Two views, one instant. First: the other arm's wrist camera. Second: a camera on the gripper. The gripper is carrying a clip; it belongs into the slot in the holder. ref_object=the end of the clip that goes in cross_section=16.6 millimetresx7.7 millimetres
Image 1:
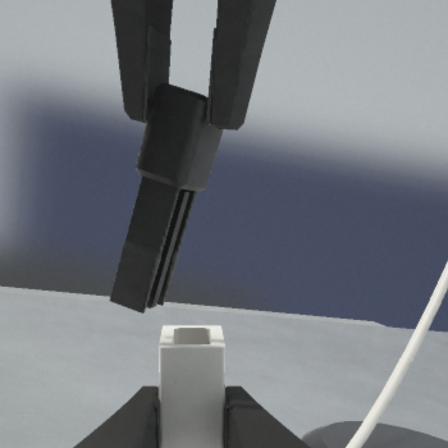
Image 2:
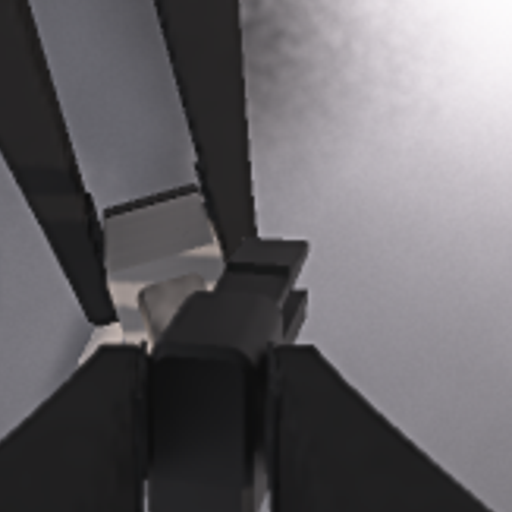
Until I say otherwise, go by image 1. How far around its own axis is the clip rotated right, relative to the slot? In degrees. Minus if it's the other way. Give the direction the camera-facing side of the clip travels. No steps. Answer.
-15

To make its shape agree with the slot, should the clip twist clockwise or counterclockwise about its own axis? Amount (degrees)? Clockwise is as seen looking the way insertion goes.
15° counterclockwise

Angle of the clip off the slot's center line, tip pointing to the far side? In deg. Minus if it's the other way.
3

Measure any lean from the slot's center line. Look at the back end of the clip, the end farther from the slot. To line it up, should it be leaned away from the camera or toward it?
Away

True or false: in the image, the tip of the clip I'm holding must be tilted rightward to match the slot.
True

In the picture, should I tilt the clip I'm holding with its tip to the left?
No

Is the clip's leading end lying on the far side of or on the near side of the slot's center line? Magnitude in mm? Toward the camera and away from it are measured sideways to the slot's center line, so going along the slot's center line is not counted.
5 mm to the near side

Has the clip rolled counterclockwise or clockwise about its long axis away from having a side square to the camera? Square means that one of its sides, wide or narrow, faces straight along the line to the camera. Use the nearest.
Clockwise
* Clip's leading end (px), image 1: [137, 303]
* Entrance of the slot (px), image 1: [191, 335]
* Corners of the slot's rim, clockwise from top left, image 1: [173, 327], [210, 327], [212, 344], [171, 344]
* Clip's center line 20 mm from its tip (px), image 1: [163, 211]
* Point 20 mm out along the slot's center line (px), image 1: [191, 246]
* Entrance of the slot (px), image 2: [186, 345]
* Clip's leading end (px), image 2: [275, 299]
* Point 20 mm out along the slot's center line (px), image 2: [199, 402]
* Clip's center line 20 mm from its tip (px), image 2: [243, 361]
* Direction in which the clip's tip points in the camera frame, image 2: [0.20, -0.42, 0.88]
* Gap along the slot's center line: 9 mm
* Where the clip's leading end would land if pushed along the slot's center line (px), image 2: [267, 278]
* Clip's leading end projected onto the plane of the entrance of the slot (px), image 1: [138, 341]

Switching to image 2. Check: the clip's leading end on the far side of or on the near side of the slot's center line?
Near side

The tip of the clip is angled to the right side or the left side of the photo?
It is angled to the right side.
